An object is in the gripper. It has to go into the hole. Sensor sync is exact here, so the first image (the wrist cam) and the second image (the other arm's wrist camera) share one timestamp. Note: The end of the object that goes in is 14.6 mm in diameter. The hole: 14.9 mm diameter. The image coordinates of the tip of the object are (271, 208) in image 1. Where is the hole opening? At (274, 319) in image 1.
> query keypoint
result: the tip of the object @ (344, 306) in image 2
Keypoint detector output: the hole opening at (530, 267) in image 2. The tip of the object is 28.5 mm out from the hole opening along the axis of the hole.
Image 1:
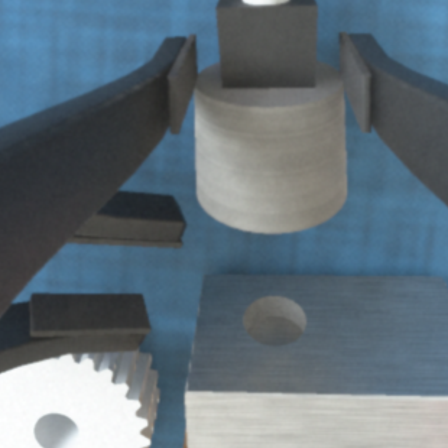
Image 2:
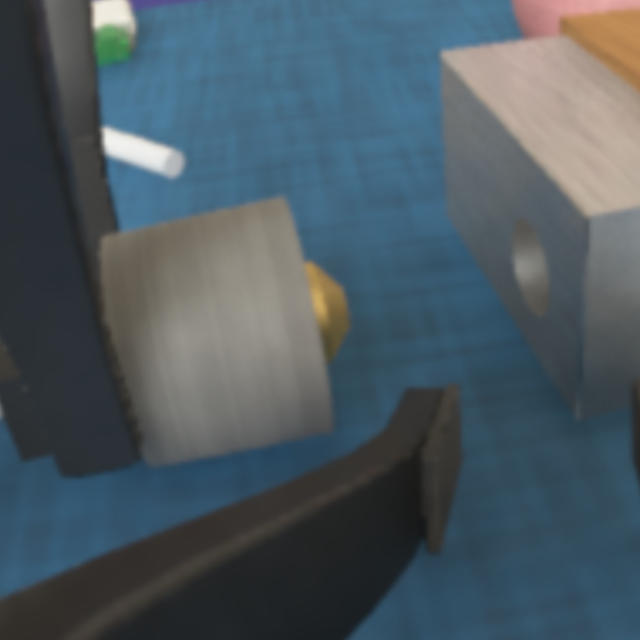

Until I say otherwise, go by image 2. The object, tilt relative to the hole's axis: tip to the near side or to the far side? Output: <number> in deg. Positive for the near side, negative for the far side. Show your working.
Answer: If it were straight, the object would be seen about 83° from end-on
It's seen about 83° from end-on
Its back end leans 83 - 83 = 0°
Final answer: 0
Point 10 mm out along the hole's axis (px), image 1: (273, 281)
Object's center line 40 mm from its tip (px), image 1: (267, 41)
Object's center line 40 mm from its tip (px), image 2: (72, 363)
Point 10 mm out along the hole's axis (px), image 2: (467, 280)
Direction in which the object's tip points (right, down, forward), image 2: [0.94, -0.19, 0.27]
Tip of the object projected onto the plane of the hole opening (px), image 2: (530, 267)
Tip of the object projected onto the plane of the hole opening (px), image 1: (274, 319)
